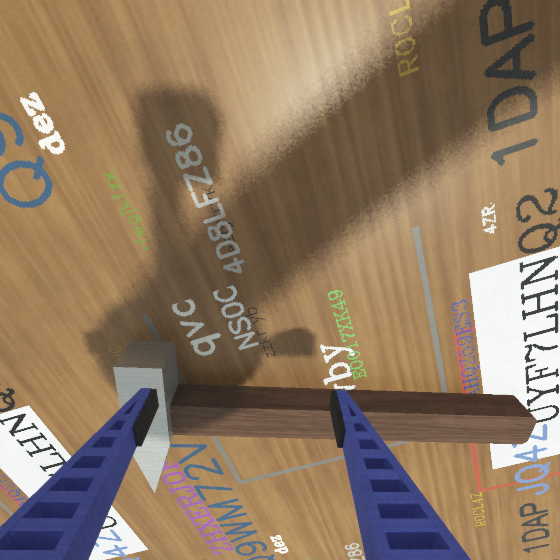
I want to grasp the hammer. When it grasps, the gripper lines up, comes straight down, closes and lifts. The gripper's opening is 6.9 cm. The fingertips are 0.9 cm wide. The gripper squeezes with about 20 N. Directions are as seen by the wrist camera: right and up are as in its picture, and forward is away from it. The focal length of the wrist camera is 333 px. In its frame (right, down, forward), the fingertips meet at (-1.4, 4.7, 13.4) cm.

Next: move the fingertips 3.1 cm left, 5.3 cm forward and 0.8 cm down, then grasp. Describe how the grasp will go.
A finger hits the hammer on the way in.

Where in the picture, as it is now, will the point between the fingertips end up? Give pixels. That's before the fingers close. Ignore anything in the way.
(199, 377)

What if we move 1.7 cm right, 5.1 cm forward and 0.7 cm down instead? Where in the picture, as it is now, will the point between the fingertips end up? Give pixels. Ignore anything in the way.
(284, 378)

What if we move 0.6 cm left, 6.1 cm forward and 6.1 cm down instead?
(245, 464)
